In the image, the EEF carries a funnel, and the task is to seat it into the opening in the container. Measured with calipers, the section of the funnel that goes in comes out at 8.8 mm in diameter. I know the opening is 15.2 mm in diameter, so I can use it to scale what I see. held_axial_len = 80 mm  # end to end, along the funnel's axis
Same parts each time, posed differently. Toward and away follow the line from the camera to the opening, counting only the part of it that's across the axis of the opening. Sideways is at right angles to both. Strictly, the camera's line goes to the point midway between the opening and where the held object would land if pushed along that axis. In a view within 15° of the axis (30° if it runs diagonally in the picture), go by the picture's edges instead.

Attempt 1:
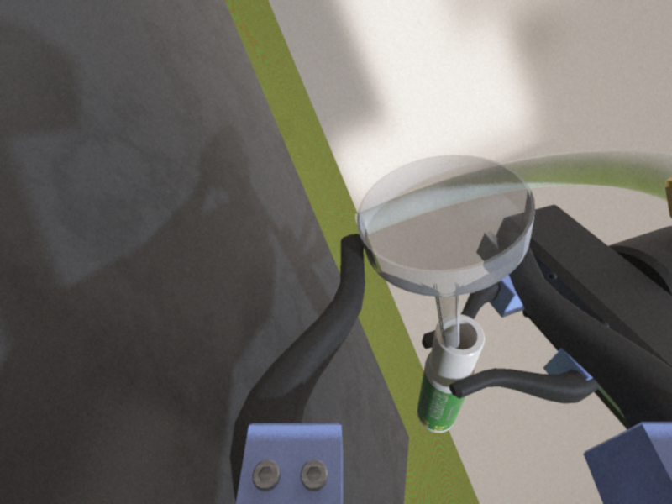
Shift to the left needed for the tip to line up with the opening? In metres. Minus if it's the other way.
-0.0026
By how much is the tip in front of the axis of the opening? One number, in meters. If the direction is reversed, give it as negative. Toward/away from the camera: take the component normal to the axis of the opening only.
0.0057
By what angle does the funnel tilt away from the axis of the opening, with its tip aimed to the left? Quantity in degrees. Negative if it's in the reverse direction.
-9
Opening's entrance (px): (459, 333)
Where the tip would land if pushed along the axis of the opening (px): (450, 342)

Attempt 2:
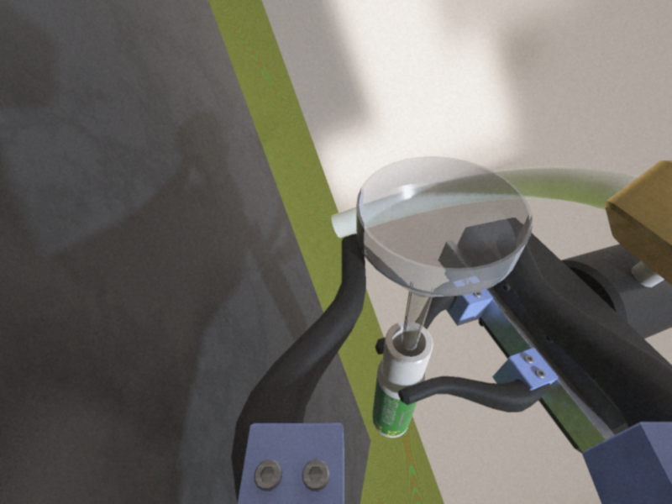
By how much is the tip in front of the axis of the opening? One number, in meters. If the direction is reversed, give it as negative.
0.0017
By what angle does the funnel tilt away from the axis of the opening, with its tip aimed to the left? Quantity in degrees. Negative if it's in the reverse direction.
0
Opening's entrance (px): (409, 340)
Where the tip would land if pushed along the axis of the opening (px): (408, 344)

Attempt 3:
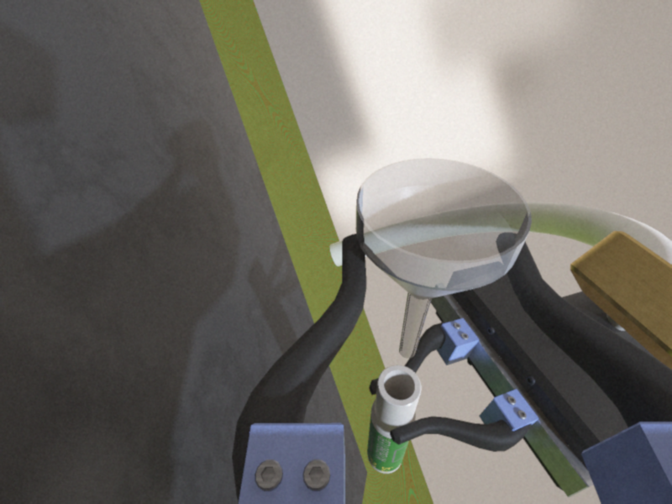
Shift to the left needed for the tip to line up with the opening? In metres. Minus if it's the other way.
0.0002
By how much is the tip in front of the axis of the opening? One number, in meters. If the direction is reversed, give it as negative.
-0.0020
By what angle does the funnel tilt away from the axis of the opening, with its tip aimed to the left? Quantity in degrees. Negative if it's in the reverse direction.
0
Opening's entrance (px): (399, 384)
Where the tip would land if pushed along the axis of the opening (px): (400, 381)

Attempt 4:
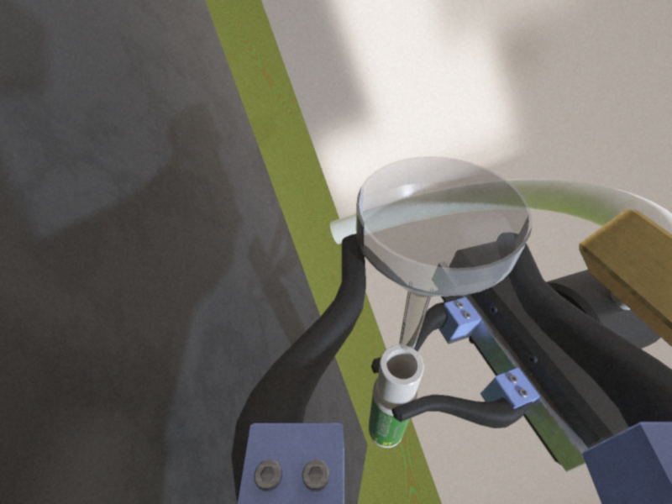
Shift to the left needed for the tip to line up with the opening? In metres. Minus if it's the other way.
0.0000
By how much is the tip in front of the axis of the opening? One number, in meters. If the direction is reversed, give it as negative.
0.0000
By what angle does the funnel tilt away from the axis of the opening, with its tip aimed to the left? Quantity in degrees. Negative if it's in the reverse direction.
0
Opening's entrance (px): (401, 364)
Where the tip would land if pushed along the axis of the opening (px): (401, 364)
